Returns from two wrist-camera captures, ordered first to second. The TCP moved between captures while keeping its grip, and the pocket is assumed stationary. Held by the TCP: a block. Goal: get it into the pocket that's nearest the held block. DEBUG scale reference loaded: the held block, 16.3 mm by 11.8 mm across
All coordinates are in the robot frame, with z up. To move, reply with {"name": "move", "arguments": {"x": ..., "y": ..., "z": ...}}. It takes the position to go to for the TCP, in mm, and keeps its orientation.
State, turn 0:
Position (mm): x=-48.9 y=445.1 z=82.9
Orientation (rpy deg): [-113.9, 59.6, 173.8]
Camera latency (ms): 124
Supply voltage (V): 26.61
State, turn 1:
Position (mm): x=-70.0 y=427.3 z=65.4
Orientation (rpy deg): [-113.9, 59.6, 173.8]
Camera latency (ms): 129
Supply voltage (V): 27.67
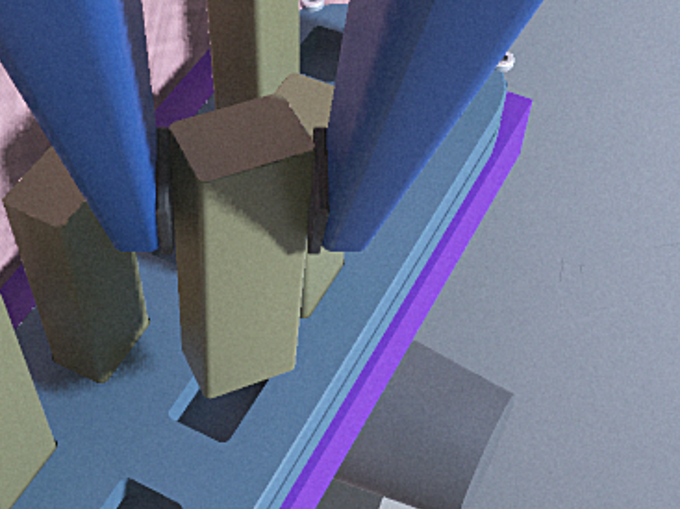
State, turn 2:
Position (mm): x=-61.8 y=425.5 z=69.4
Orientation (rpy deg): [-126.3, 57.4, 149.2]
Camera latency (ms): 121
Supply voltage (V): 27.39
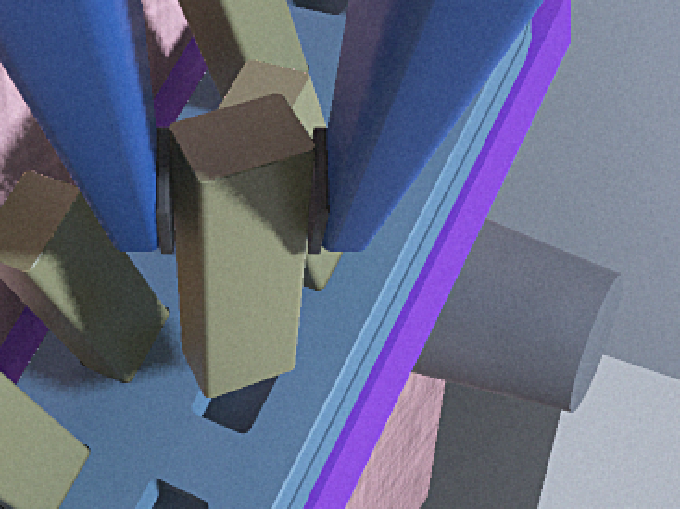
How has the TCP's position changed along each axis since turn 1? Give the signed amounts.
x=8.2 y=-1.8 z=4.0
